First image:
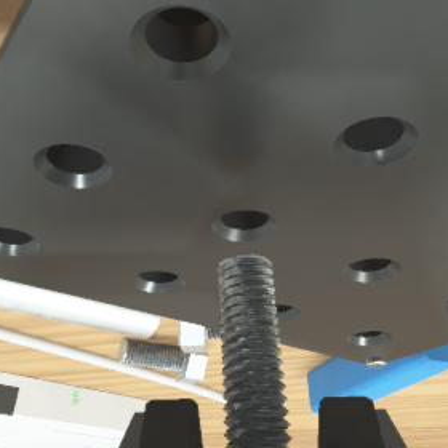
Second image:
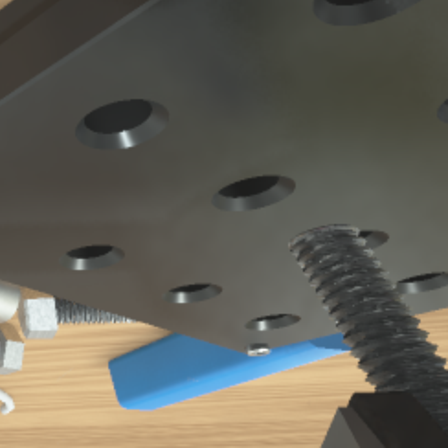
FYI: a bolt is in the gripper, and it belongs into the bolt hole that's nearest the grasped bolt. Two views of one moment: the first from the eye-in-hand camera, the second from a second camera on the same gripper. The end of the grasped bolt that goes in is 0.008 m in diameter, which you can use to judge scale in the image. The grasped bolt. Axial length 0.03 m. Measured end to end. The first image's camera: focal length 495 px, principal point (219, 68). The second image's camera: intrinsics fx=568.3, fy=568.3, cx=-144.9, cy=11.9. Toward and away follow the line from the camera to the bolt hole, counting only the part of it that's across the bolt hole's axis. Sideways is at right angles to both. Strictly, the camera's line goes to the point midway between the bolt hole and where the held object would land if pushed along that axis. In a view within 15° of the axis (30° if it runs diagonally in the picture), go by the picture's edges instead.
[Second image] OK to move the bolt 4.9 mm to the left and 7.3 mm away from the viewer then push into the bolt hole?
Yes. It's already straight, so go ahead.
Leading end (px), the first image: (244, 263)
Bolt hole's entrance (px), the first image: (244, 226)
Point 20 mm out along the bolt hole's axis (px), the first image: (249, 357)
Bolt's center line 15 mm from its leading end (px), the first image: (253, 383)
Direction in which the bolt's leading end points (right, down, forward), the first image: [-0.04, -0.71, 0.71]
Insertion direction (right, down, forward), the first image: [0.00, -0.71, 0.70]
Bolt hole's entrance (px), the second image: (252, 194)
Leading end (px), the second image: (321, 236)
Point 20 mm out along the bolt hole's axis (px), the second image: (331, 343)
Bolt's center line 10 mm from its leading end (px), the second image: (375, 323)
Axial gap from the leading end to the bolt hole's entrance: 10.2 mm
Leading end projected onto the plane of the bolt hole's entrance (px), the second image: (279, 164)
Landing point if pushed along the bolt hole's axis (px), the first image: (242, 200)
